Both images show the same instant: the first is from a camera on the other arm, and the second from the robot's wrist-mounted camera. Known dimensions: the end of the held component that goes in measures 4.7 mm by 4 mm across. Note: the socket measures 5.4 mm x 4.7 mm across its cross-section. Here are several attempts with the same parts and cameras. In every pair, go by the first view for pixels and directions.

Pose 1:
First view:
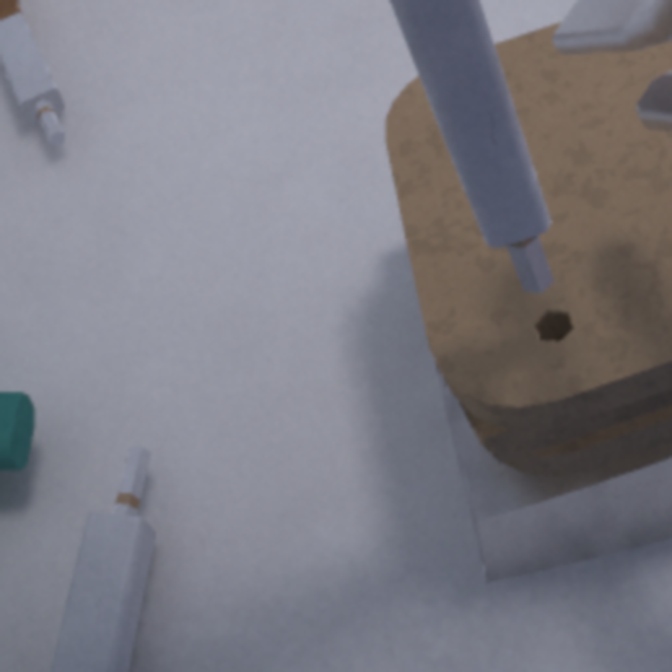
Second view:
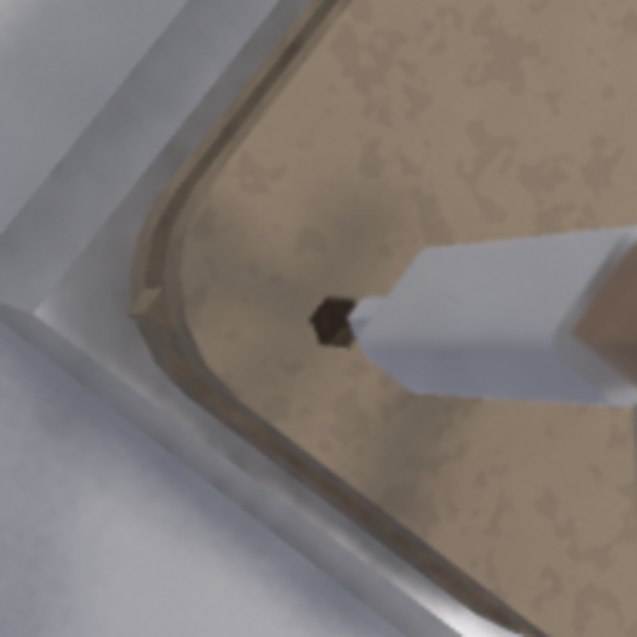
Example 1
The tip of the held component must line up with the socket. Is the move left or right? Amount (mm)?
0 mm
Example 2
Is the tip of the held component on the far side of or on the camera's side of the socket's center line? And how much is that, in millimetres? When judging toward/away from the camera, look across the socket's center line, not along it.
0 mm
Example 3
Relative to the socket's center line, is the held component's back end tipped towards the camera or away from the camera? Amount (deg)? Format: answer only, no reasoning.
0 degrees
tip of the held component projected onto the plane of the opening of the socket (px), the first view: [553, 325]

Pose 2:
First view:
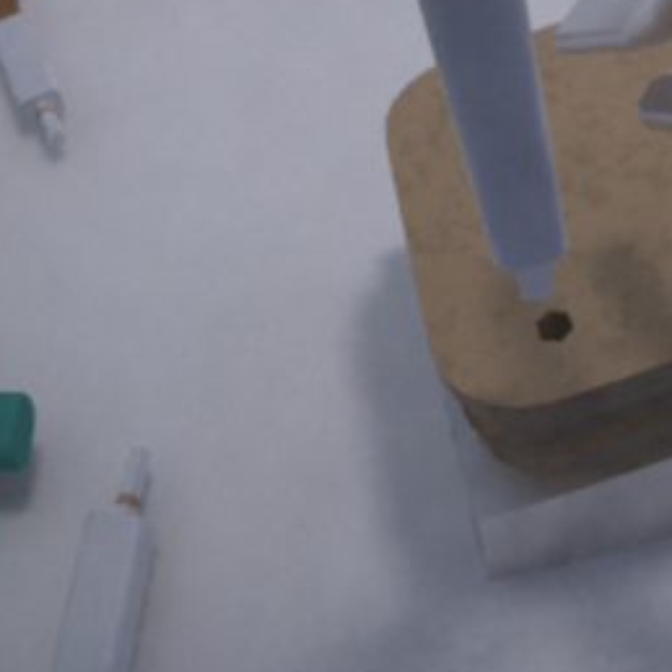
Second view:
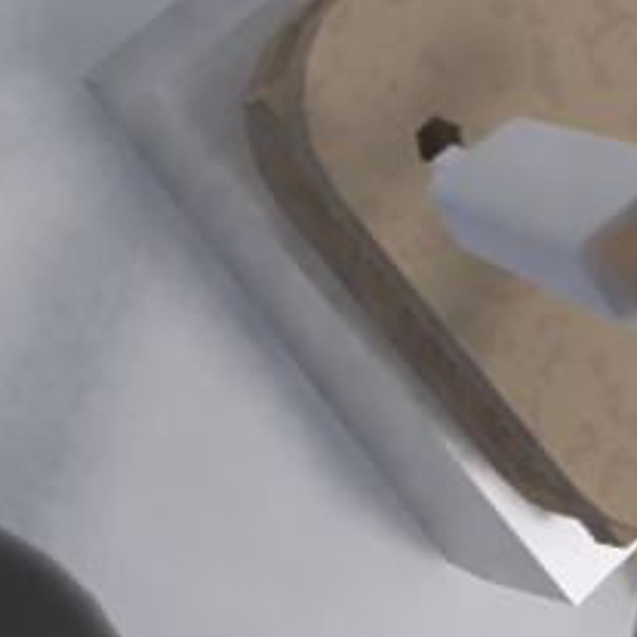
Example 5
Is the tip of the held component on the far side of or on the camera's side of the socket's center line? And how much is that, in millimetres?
7 mm to the camera's side
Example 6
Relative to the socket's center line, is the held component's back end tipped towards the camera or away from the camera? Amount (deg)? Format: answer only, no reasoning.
10 degrees towards
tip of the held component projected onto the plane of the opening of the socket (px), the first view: [565, 363]

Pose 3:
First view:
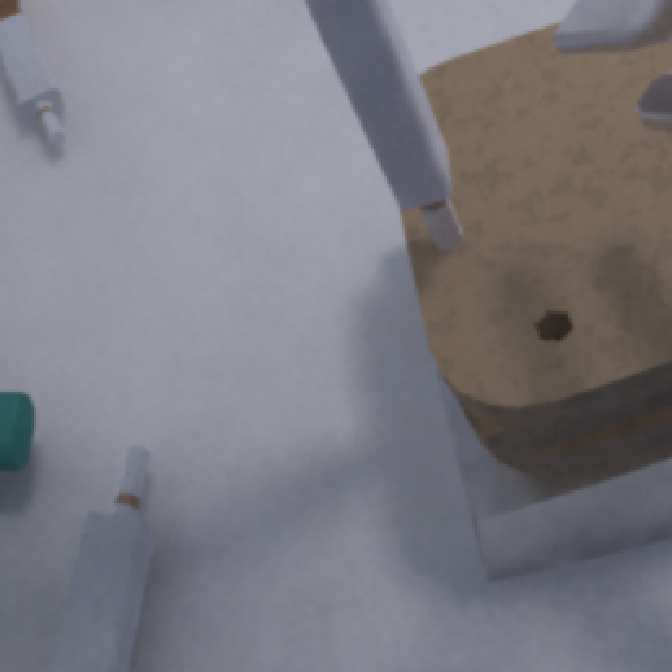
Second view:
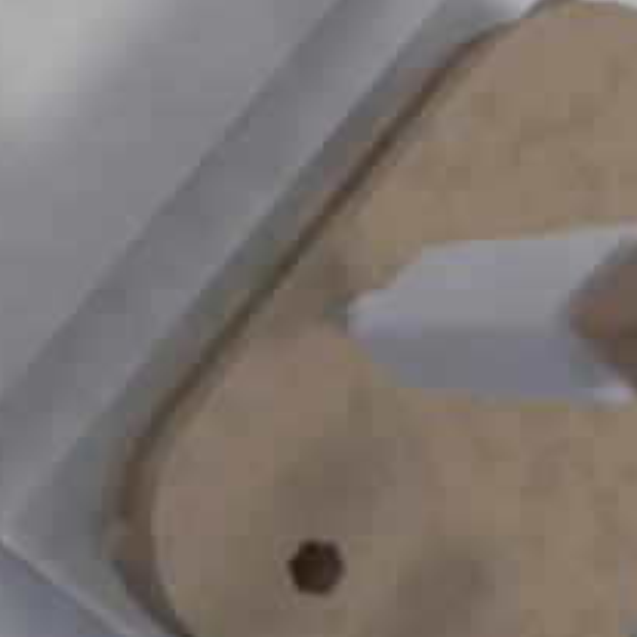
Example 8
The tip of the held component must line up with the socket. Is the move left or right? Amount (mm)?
9 mm right
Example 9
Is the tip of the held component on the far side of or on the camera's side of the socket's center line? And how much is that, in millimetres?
21 mm to the far side
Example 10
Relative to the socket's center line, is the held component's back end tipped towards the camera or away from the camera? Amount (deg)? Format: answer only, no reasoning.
0 degrees
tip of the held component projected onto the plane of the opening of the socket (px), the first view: [451, 242]

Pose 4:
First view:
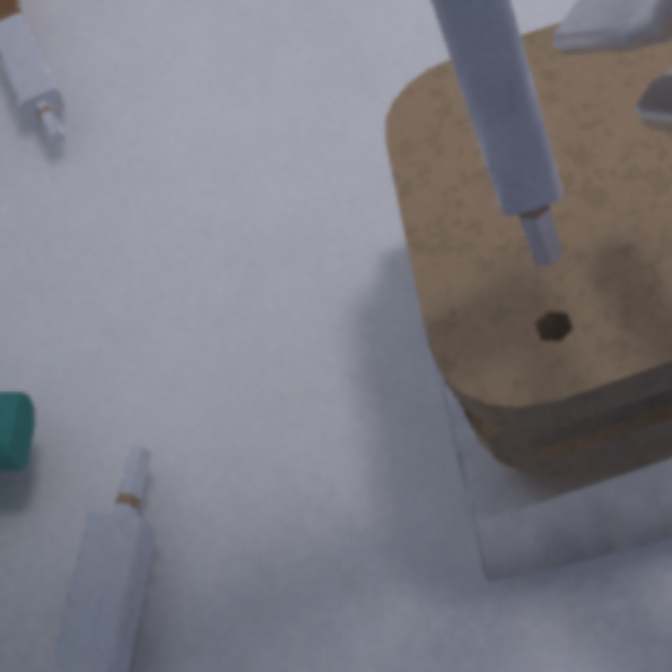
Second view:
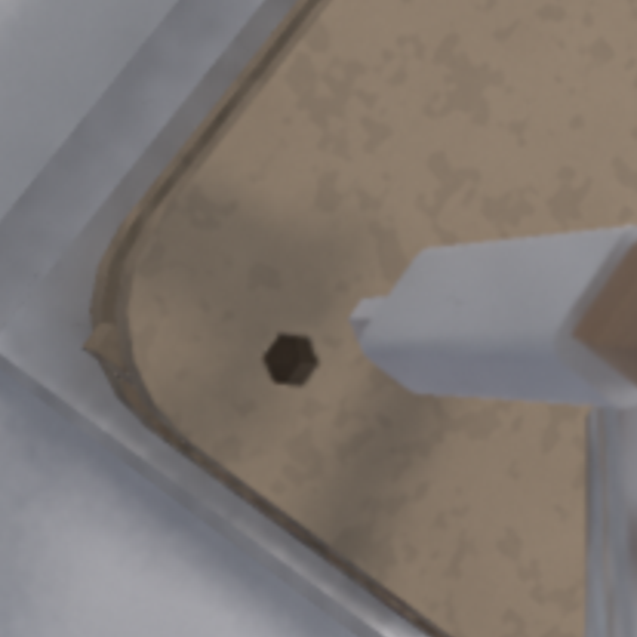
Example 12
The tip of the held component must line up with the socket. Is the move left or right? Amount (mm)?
2 mm left
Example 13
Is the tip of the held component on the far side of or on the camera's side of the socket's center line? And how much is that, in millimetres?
6 mm to the far side
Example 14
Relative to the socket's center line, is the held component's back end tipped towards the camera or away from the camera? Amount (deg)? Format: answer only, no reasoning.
2 degrees away
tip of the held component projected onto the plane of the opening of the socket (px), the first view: [557, 285]

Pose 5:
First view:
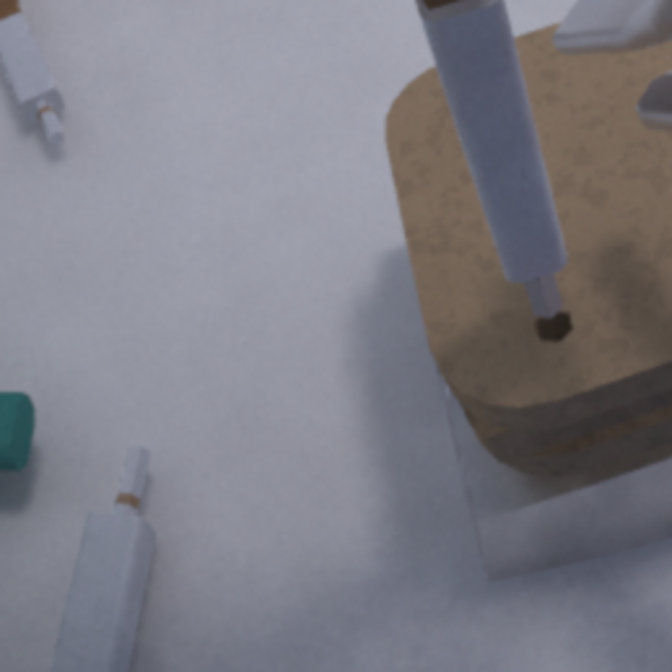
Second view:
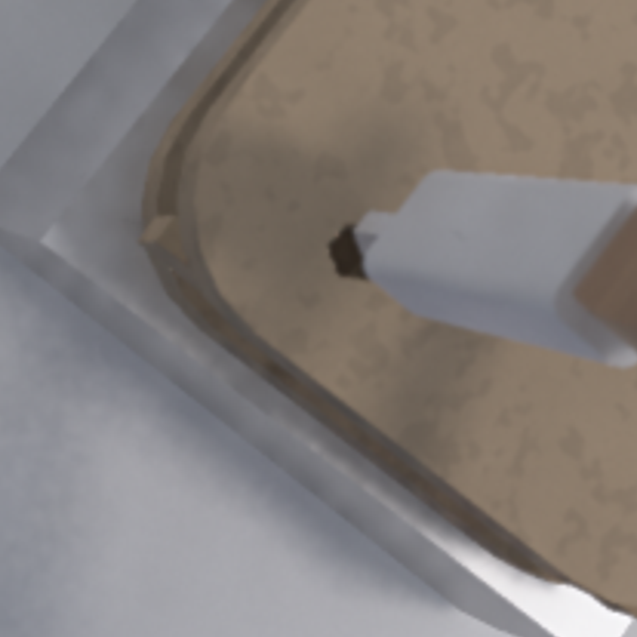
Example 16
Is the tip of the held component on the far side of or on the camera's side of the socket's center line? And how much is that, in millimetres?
2 mm to the far side
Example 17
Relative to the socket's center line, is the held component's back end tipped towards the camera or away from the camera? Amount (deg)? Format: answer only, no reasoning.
3 degrees towards
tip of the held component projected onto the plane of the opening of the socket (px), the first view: [550, 314]

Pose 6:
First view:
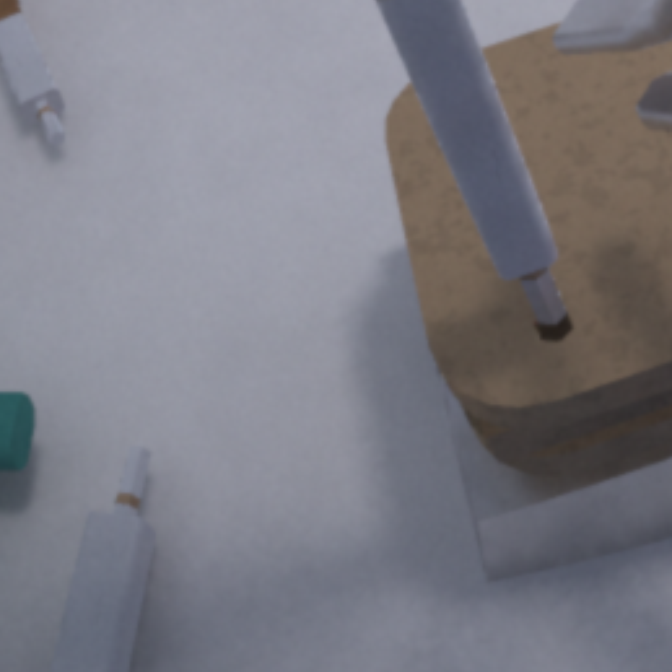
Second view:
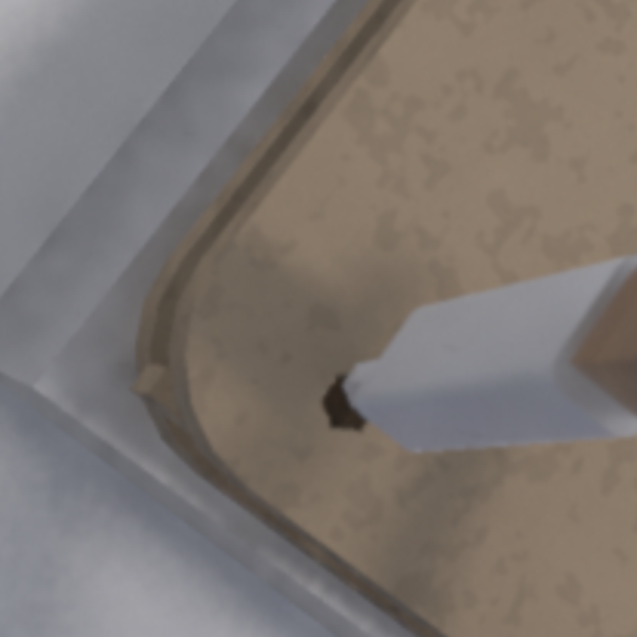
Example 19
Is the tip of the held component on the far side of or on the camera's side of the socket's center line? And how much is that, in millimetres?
2 mm to the far side
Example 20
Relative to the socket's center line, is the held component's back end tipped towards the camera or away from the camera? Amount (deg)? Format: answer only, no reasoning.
4 degrees away
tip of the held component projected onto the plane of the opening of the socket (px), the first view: [551, 314]
